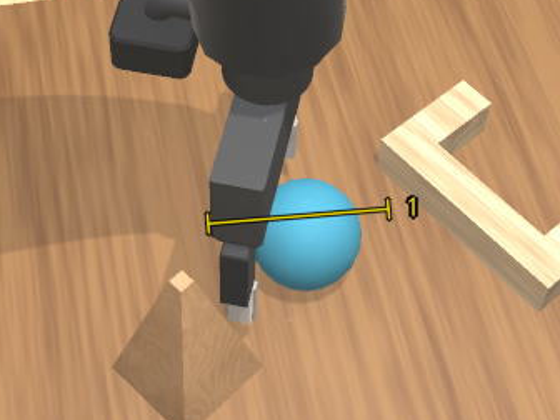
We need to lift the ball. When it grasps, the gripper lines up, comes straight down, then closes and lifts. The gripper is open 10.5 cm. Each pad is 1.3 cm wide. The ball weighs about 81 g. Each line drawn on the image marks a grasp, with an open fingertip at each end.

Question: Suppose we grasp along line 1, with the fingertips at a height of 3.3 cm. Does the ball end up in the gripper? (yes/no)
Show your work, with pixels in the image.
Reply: Open fingertips: (208, 223) and (388, 209)
Way in: clear.
The fingers overlap it by 3.0 cm from their tips.
Width at the pads: 6.2 cm
Once gripped, the pads press on it about 10° from head-on.
Weight: about 81 g
Center of mass: (305, 234), 1.2 cm horizontally from the middle of where it's gripped
The pads can hold that.
Answer: yes
